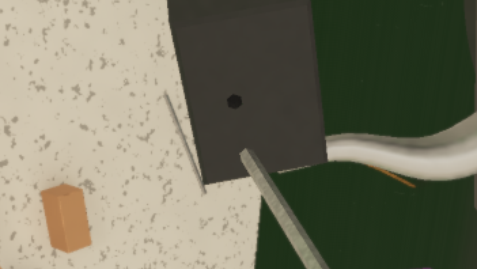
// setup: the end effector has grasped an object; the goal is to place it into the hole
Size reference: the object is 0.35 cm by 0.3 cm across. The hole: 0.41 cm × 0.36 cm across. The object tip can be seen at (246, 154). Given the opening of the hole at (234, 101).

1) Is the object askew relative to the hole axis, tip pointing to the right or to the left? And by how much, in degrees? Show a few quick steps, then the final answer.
Tip at (246, 154)
30 mm back along its center line: (285, 217)
If it were straight, that would be at (262, 222)
The difference has a component of 23.7 px to the right
At about 5.12 px/mm, that's 23.7 / 5.12 = 4.6 mm
Its tail end leans asin(4.6 / 30) = 9° that way, so its tip points to the left
Final answer: 9 deg left
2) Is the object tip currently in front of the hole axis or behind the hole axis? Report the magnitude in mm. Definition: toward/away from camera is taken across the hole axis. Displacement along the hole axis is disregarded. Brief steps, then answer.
Tip at (246, 154), hole at (234, 101)
Gap along the axis ≈ 27.6 mm
Pushed straight in, it lands at (235, 106)
Its miss has a component of 4.4 px away from the viewer
Scale that way ≈ 3.83 px/mm
Offset = 4.4 / 3.83 = 1.1 mm
Final answer: 1.1 mm behind
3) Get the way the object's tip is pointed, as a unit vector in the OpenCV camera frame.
[-0.29, -0.56, 0.78]
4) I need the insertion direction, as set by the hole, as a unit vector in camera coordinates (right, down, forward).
[-0.14, -0.60, 0.79]
